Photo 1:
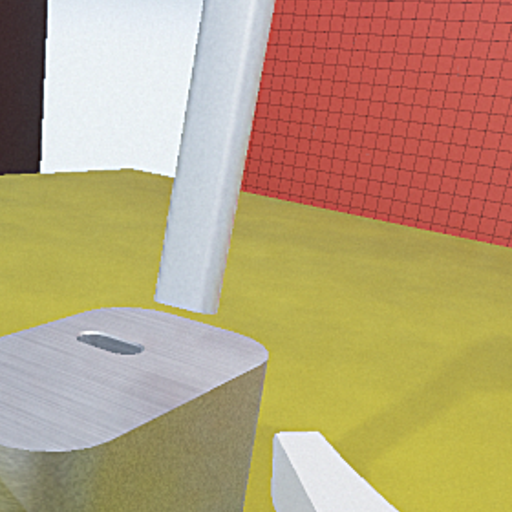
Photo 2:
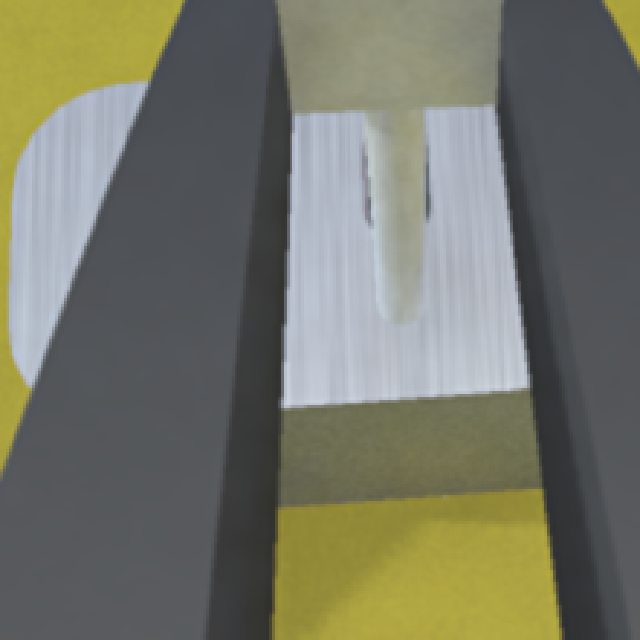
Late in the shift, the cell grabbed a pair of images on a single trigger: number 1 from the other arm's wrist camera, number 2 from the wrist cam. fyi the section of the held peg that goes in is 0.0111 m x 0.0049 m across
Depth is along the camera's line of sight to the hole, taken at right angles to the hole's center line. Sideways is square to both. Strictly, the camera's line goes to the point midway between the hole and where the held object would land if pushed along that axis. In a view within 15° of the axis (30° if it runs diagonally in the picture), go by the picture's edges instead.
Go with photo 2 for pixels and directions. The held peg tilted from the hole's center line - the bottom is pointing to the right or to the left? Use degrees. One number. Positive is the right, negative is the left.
-8.0
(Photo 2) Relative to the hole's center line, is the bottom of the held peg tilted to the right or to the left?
Left
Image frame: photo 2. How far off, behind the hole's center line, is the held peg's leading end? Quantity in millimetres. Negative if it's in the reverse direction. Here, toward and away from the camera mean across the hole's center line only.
-13.1
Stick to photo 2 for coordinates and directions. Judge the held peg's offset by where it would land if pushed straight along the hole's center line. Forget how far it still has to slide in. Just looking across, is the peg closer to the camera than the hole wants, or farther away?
closer
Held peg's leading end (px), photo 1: (185, 306)
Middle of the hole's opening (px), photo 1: (109, 342)
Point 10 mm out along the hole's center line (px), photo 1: (113, 286)
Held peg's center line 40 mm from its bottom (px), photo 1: (231, 41)
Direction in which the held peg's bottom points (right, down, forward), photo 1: [-0.15, 0.95, 0.27]
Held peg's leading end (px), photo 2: (401, 271)
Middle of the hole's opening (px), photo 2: (397, 178)
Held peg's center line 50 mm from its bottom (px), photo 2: (392, 59)
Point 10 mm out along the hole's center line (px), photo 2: (382, 144)
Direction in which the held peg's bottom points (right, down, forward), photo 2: [0.02, 0.46, 0.89]
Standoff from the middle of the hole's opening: 9.6 mm
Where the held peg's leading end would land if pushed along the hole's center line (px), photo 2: (415, 300)
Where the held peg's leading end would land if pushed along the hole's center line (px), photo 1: (178, 361)
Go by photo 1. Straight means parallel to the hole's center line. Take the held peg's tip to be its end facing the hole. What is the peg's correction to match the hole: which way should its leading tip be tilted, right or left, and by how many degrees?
Right, 3.4 degrees
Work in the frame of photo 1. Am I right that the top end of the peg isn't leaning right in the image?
No
